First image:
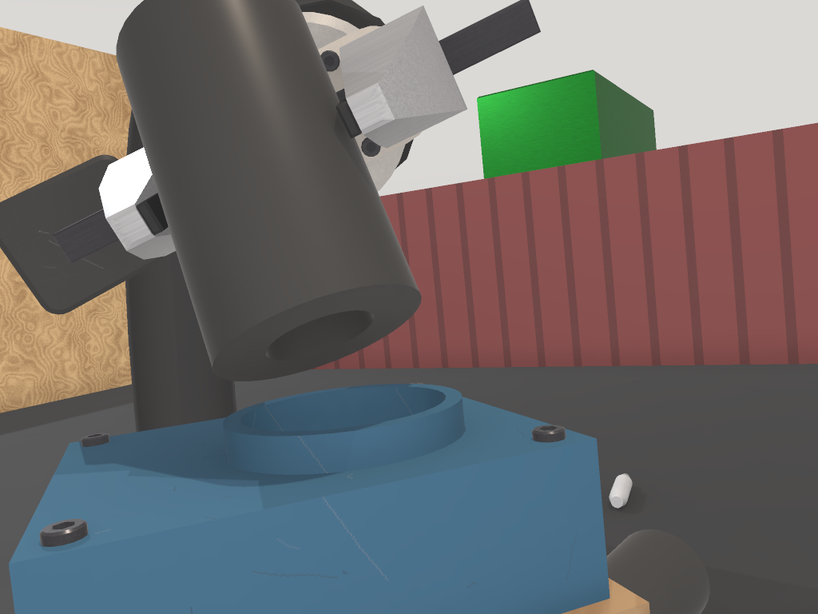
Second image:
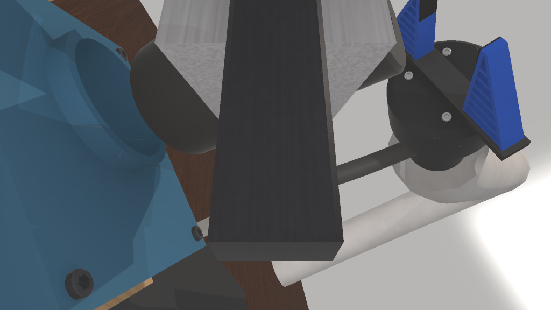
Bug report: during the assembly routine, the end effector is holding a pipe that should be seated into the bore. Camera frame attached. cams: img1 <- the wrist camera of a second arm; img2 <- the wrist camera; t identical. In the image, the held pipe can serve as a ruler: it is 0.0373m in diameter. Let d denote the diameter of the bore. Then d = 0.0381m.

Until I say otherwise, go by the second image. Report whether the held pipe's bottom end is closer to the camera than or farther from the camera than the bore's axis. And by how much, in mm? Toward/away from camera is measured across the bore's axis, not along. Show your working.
The second image: tip at (182, 98), bore at (123, 98)
The first image: tip at (320, 336), bore at (344, 405)
Let g be the gap along the axis, d the offset away from the second image's camera, and s the offset downward in the second image
s ≈ 7.9 mm
In the second image it looks 15.1 mm out along the axis: 0.93 g + 0.37 d - 0.01 s = 15.1
In the first image it looks -2.8 mm across the axis (right is positive): 0.61 d - 0.79 s = -2.8
Solving: g = 14.1 mm, d = 5.6 mm
Answer: 5.6 mm farther
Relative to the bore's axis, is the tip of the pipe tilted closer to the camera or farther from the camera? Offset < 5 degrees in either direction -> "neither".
Farther
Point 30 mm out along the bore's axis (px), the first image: (327, 245)
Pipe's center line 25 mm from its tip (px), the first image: (275, 213)
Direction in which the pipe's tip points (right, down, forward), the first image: [0.37, 0.88, -0.29]
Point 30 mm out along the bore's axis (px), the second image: (212, 52)
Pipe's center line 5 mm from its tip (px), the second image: (193, 92)
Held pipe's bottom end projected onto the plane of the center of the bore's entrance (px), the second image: (143, 117)
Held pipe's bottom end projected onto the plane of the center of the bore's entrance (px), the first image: (329, 417)
